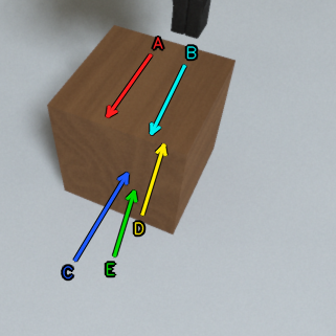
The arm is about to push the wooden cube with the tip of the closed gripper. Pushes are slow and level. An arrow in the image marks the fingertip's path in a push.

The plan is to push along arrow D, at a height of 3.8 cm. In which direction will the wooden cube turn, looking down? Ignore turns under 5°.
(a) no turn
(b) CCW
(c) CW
b

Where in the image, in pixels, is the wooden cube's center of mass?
(143, 130)

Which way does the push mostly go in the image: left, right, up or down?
up

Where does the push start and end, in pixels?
From (142, 214) to (163, 145)
